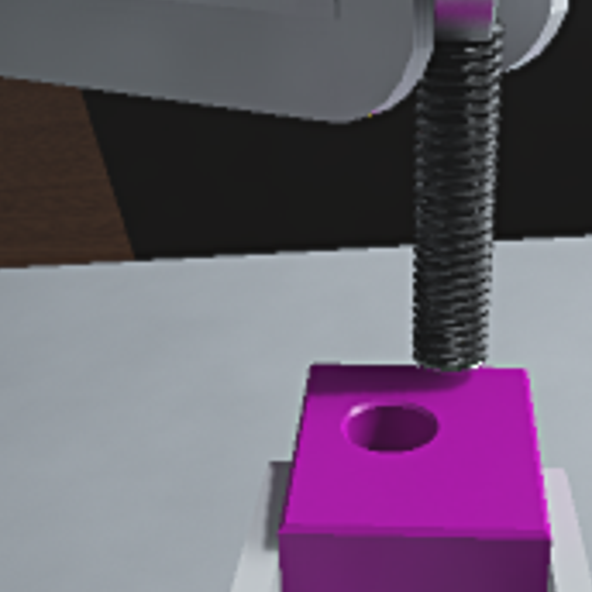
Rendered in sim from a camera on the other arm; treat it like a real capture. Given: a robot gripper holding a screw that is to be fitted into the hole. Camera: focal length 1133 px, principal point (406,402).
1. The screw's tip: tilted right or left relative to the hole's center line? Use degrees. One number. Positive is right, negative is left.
0

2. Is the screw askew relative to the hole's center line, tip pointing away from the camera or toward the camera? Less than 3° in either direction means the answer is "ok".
ok

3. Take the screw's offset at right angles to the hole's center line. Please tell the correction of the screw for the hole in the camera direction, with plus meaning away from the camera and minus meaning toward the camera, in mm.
-10.8 mm

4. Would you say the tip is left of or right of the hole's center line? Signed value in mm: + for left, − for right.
-5.8

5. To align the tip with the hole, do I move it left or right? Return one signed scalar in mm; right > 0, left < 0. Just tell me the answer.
-5.8

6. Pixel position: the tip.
(449,357)

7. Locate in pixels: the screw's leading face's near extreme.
(450,375)

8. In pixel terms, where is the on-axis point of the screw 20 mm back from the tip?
(455,171)

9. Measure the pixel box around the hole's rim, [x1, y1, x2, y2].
[345, 402, 434, 450]

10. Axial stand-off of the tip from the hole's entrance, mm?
1.7 mm

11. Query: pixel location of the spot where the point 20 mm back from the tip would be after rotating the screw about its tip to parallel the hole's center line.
(456,172)

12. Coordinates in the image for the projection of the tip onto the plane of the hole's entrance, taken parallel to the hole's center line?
(449,371)

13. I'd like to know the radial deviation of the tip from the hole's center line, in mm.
12.2 mm

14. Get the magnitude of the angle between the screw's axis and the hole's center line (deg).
1°
